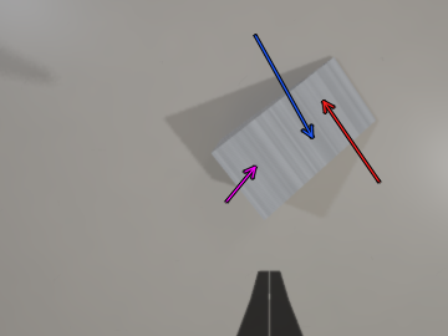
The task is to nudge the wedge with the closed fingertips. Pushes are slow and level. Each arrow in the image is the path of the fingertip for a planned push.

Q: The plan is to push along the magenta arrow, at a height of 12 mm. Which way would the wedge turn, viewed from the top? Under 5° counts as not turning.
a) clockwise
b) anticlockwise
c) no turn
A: c
